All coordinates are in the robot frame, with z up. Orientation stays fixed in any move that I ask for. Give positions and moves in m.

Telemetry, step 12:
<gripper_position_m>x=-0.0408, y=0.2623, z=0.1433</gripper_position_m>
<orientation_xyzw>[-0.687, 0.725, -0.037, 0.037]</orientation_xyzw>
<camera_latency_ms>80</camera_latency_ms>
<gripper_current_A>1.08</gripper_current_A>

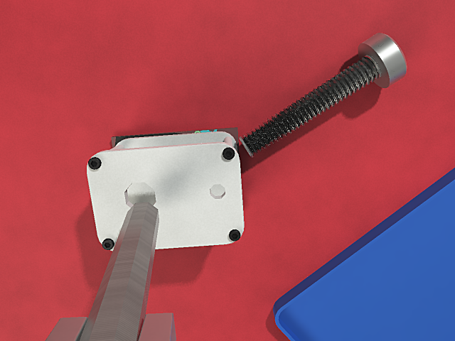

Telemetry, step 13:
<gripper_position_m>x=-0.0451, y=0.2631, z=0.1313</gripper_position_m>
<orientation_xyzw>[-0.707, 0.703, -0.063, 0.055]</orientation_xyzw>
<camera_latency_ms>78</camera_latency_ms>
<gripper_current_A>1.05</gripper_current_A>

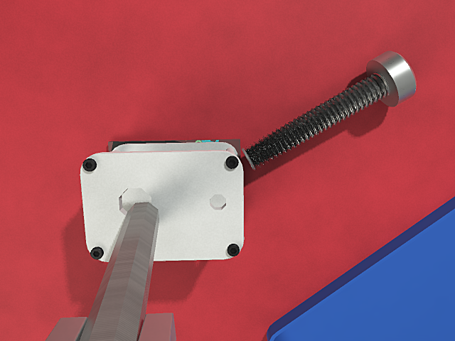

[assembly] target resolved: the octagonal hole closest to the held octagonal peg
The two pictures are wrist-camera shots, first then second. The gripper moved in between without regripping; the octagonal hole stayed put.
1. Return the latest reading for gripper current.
1.05 A
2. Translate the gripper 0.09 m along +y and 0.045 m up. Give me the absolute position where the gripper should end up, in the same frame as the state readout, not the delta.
x=-0.0451, y=0.3531, z=0.1763
